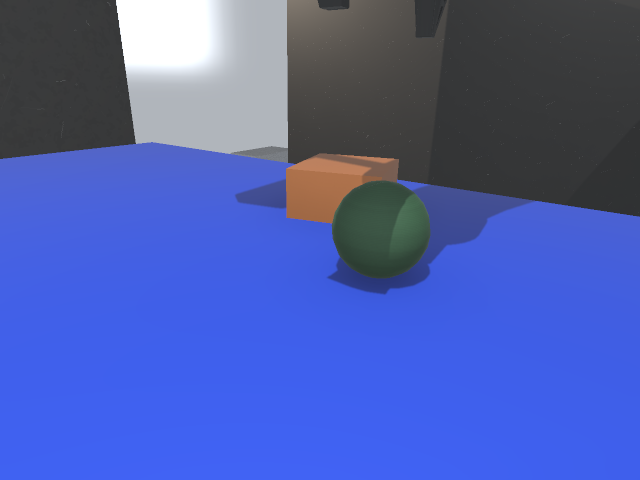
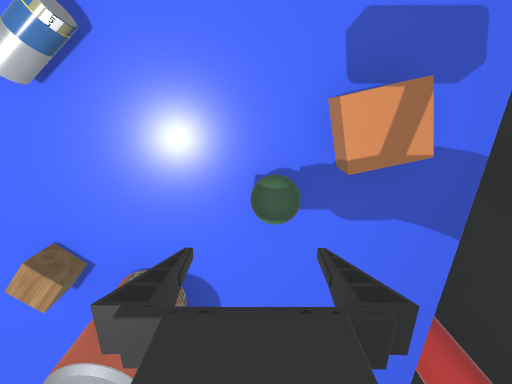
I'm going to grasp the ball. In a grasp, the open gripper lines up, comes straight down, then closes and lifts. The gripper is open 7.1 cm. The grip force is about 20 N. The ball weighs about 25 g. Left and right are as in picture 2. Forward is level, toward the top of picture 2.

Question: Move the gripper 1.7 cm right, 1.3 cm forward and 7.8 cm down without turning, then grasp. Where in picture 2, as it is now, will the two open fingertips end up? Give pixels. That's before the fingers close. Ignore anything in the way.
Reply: (233, 190) and (317, 190)

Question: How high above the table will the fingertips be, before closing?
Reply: 2.3 cm

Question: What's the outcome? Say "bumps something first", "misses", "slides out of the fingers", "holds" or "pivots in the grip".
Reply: holds

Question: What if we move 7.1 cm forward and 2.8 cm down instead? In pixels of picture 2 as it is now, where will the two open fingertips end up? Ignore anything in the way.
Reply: (195, 122) and (314, 123)

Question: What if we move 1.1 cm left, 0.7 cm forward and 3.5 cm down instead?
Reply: (189, 217) and (290, 217)

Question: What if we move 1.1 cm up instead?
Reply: (189, 264) and (322, 264)

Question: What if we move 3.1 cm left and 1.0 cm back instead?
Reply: (142, 267) and (263, 267)
